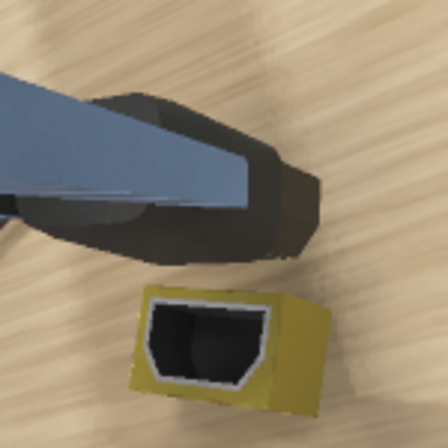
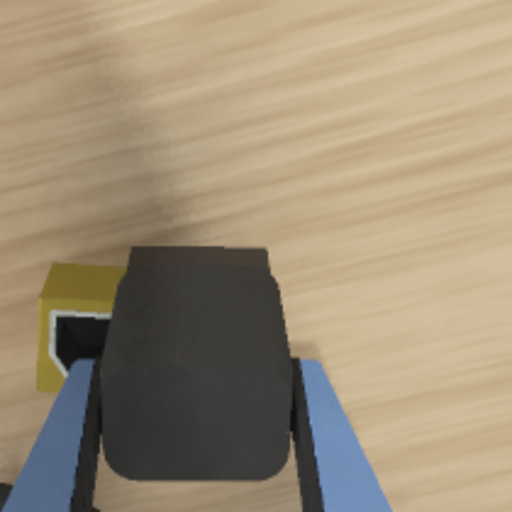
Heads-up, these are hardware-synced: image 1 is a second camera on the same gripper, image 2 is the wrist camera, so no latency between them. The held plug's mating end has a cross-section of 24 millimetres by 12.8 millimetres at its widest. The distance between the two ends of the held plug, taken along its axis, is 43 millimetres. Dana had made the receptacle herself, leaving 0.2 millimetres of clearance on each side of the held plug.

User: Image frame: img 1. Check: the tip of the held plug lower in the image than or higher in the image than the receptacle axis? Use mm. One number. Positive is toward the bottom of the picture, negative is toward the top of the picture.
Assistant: -22.6
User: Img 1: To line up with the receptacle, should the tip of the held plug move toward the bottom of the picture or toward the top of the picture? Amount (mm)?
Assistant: Down, 22.6 mm
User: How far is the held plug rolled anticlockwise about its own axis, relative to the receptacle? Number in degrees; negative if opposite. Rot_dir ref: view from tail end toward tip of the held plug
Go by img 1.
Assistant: +4
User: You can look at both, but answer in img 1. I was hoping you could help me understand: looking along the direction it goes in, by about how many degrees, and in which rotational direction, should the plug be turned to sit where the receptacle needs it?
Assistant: 4° clockwise
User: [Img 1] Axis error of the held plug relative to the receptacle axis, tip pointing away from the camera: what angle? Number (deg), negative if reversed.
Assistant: 0
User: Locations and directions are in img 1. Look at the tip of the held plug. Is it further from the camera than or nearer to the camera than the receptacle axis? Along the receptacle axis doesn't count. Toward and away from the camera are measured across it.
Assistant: Nearer
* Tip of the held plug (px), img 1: (256,222)
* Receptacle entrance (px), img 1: (202,343)
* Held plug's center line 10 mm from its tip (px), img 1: (222,210)
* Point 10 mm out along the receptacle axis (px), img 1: (169,335)
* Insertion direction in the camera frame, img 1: [0.60, 0.17, 0.78]
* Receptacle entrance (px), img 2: (117,350)
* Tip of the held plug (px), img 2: (198,279)
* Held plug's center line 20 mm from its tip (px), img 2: (197,335)
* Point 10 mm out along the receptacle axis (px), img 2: (113,377)
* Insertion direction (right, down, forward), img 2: [0.00, -0.20, 0.98]
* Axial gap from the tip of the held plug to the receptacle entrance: 9.9 mm
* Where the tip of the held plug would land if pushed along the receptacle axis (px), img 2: (198,257)
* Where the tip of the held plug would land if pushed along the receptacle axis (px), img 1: (286,235)
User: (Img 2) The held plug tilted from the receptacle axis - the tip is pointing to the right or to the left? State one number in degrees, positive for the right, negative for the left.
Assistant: 0
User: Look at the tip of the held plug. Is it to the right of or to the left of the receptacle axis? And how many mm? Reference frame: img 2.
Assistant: Right, 13.7 mm
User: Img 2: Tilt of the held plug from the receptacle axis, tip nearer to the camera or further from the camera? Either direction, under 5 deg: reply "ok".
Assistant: ok
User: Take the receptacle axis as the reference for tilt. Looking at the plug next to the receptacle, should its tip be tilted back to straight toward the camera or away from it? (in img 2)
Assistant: Its tip should be tilted back away from the camera.
